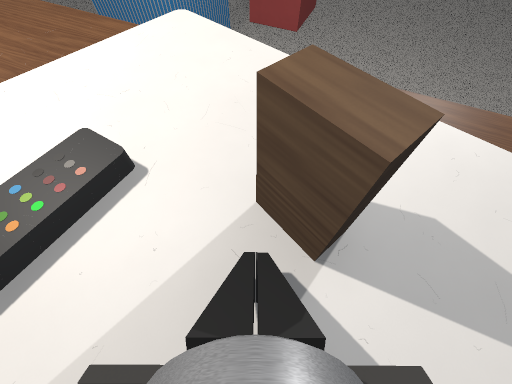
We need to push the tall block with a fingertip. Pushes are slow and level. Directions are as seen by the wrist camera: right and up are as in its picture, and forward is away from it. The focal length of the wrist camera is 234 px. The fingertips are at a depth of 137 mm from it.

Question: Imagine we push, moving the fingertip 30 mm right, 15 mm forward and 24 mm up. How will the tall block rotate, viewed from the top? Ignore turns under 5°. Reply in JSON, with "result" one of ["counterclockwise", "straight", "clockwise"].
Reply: {"result": "counterclockwise"}
